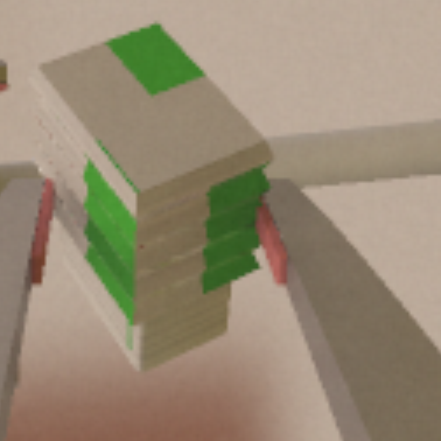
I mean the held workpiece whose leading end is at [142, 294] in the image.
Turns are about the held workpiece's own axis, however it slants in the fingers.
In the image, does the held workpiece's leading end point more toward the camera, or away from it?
Away
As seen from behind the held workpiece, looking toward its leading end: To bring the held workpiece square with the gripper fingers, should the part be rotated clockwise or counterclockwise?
Clockwise
